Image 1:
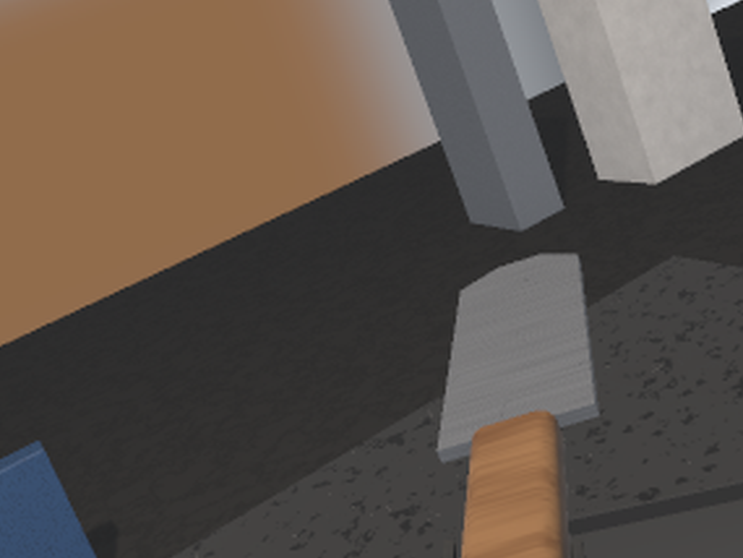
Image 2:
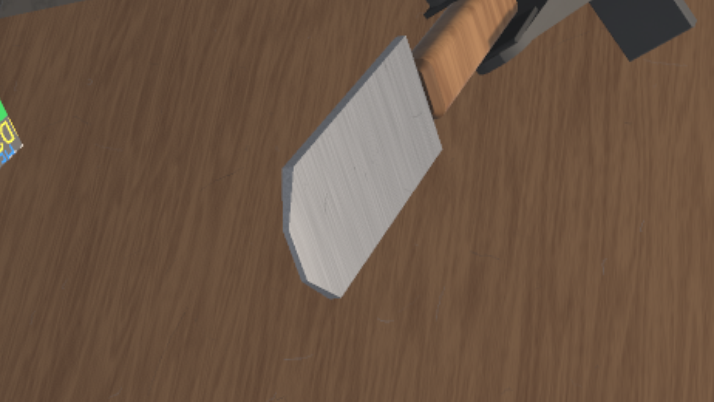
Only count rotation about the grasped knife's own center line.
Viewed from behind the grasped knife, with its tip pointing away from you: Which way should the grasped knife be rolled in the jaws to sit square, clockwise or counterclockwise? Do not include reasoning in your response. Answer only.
Clockwise
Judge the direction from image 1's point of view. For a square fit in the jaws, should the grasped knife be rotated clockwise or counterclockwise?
Clockwise
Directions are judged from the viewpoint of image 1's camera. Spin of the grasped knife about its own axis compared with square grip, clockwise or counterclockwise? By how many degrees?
Counterclockwise, 19°
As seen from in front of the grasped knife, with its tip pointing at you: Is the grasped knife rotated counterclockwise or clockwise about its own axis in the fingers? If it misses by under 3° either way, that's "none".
Clockwise
